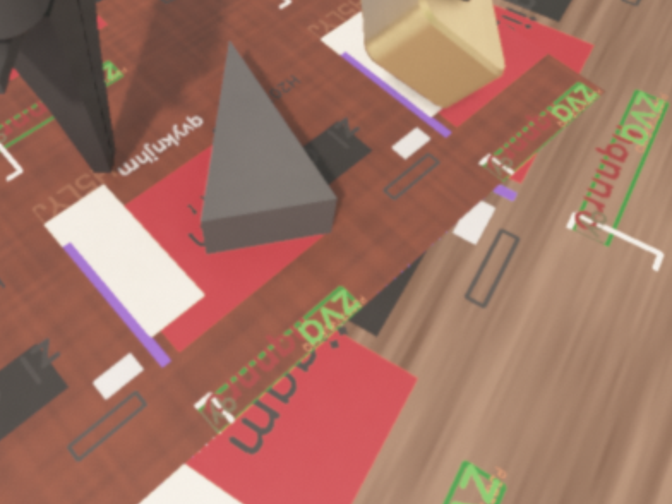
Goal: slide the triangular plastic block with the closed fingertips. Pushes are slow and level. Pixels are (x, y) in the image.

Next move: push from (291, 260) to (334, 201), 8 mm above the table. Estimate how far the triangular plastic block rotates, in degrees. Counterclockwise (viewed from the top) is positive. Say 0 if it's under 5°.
28
